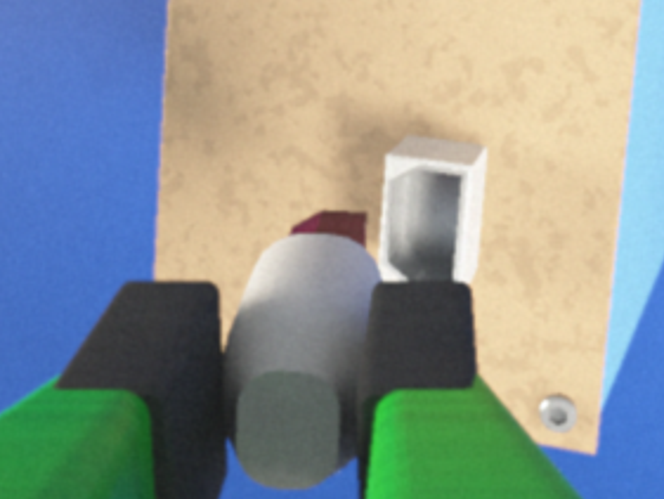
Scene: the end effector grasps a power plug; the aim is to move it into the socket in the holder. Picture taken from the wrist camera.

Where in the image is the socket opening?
(423, 227)
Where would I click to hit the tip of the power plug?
(327, 270)
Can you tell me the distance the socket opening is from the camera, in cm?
12.6 cm
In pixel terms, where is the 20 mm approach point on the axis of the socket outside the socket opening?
(381, 286)
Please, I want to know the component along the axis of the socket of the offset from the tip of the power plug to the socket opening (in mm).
17.2
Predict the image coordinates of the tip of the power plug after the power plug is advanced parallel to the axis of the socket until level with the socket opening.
(370, 222)
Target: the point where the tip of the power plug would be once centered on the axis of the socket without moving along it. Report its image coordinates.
(388, 276)
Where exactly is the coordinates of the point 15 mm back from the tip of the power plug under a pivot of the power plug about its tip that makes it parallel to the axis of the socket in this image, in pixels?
(277, 325)
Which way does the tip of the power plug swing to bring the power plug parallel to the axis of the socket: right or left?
Right
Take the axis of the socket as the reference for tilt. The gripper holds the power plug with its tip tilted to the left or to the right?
The tip is tilted to the left.
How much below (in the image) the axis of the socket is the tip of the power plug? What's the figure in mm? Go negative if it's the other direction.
-0.2
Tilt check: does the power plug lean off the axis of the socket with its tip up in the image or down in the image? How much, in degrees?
6 degrees up
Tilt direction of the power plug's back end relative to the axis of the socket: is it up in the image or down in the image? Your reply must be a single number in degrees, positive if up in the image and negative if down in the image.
-6
